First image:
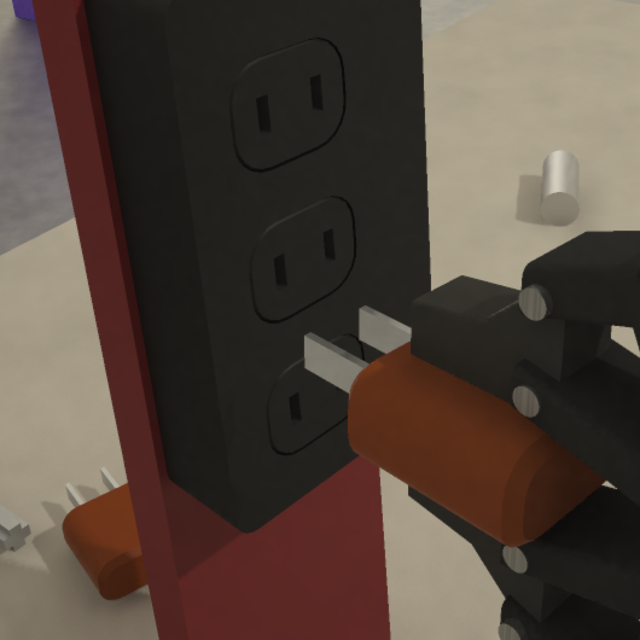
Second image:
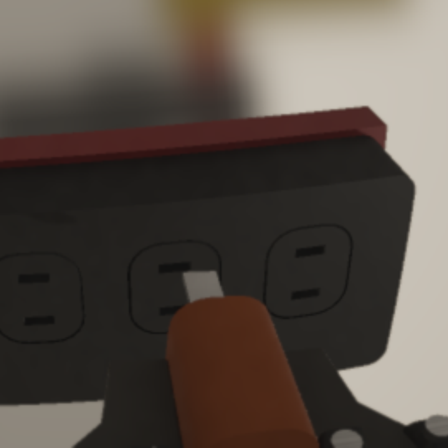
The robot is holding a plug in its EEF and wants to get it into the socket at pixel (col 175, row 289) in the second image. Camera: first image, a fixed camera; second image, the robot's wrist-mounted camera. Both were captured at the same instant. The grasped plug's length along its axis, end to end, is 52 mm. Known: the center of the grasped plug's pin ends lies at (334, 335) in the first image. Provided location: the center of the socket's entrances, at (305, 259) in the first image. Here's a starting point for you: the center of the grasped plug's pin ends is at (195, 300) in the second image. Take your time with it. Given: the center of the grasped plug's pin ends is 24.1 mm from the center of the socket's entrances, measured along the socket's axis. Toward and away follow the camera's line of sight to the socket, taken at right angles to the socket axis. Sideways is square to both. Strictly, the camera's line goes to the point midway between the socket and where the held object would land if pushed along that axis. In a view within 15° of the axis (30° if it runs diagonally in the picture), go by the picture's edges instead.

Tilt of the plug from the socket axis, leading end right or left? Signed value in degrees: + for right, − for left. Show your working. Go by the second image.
Leading end at (195, 300)
30 mm back along its center line: (223, 408)
If it were straight, that would be at (223, 409)
The difference has a component of 0.2 px left
At about 6.25 px/mm, that's 0.2 / 6.25 = 0.0 mm
Its tail end leans asin(0.0 / 30) = 0° that way
=> 0

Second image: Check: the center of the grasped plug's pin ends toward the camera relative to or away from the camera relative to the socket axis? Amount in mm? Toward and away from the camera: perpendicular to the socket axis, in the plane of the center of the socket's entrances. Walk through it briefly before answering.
The second image: leading end at (195, 300), socket at (175, 289)
The first image: leading end at (334, 335), socket at (305, 259)
Let g be the gap along the axis, d the offset away from the second image's camera, and s the offset to the right in the second image
s ≈ 3.7 mm
In the second image it looks 3.1 mm out along the axis: 0.61 g + 0.79 d - 0.01 s = 3.1
In the first image it looks 9.6 mm across the axis (down is positive): -0.8 d - 0.6 s = 9.6
Solving: g = 24.3 mm, d = -14.8 mm
=> toward, 14.8 mm

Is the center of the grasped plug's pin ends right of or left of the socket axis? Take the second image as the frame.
right

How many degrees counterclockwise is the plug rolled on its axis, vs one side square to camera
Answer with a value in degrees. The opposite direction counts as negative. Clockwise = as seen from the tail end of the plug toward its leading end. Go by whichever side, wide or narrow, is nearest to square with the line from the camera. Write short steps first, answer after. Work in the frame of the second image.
Across its leading end, its midline runs from (179, 301) to (211, 299)
Square to the camera, that would run from (179, 304) to (211, 296)
So it's rolled about 17° clockwise
=> -17

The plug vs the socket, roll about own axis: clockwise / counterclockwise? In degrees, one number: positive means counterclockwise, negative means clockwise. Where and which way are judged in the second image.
-5

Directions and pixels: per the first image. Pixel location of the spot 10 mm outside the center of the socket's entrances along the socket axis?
(341, 276)

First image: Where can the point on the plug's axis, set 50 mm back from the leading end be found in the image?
(571, 462)

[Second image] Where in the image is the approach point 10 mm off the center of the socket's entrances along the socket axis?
(181, 315)

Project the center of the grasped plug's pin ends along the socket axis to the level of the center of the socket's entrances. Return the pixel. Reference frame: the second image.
(178, 235)

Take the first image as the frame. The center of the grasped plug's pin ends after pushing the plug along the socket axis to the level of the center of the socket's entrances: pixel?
(243, 288)

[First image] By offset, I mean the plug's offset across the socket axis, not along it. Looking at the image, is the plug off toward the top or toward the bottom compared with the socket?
It's off toward the bottom of the image.

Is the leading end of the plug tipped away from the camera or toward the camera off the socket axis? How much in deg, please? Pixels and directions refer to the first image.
0°
